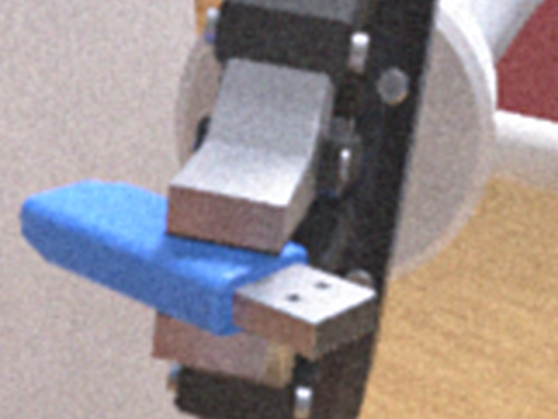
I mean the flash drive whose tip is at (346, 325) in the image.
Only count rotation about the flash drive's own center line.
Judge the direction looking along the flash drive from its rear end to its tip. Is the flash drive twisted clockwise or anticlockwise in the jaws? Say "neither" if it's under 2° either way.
Clockwise
